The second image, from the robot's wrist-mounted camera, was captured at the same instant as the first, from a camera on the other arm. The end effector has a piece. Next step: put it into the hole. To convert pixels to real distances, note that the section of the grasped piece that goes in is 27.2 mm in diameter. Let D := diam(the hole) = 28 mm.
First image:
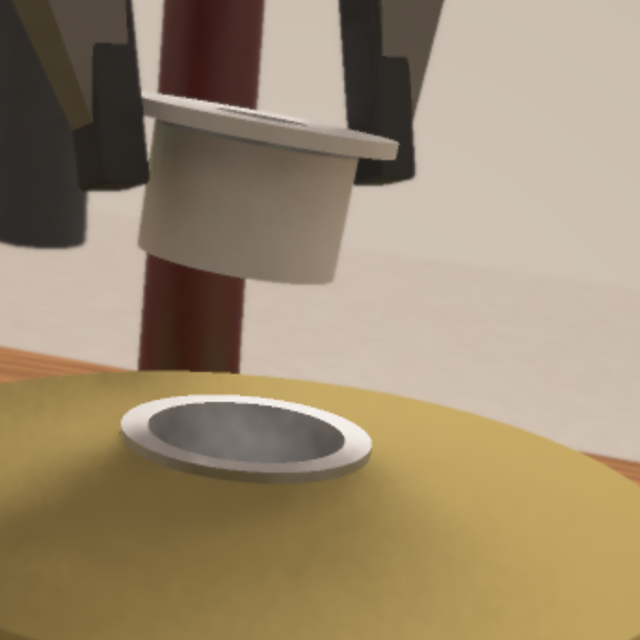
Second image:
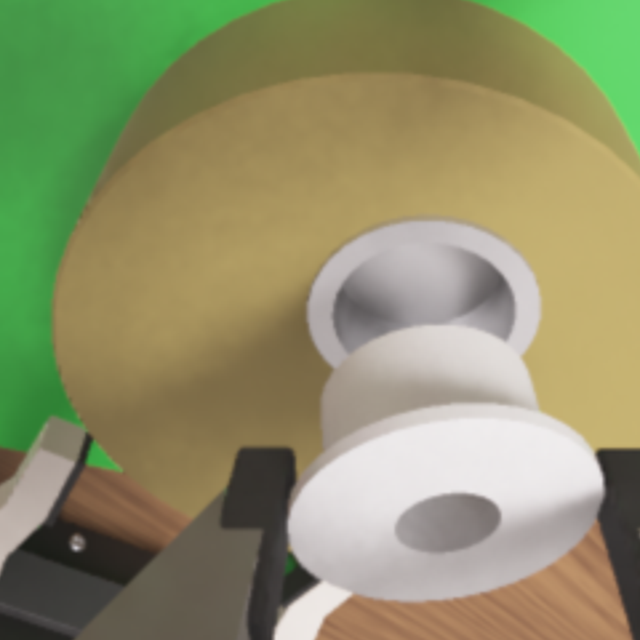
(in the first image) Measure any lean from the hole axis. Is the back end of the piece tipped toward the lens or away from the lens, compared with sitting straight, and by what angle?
Away from the lens, 2°
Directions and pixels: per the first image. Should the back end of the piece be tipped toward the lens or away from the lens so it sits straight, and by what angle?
Toward the lens, 2°
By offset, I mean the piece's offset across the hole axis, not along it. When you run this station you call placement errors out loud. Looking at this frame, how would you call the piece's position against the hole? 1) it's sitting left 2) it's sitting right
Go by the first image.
1
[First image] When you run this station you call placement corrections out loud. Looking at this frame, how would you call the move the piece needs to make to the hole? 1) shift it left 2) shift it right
2
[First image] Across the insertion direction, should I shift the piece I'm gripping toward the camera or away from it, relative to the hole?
I should shift it toward the camera.
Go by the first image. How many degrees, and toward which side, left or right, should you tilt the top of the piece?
5 degrees, left
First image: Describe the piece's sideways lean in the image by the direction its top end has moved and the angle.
Right, 5°
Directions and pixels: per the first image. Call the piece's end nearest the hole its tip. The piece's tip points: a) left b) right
a
